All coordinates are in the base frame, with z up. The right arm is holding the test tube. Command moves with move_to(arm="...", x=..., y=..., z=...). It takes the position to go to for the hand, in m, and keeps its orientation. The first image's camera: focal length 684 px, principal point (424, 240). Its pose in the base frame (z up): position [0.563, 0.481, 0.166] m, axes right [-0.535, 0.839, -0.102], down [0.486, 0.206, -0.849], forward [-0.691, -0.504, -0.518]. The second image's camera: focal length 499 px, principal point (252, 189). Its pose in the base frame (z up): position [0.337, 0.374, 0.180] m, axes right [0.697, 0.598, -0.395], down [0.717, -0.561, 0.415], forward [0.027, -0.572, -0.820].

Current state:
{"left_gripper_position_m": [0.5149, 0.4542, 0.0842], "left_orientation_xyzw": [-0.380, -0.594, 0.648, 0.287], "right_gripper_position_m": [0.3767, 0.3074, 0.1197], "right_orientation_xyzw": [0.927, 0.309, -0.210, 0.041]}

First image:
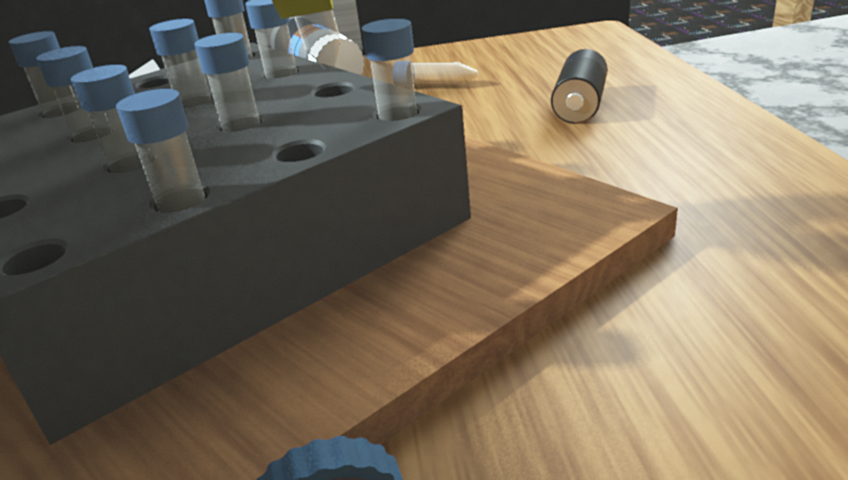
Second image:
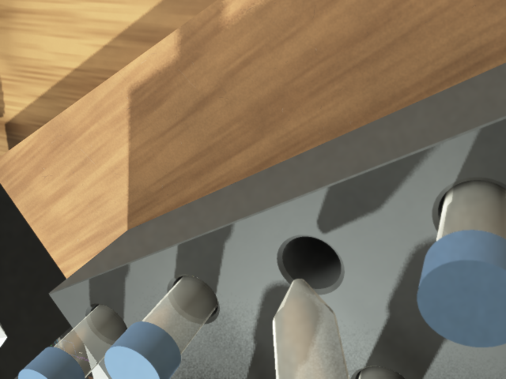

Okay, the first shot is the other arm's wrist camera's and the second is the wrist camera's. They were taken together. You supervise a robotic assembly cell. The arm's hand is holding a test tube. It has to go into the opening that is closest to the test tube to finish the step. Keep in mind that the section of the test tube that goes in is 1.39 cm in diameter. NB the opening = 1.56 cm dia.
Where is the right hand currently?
[0.3767, 0.3074, 0.1197]

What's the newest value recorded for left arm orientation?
[-0.380, -0.594, 0.648, 0.287]
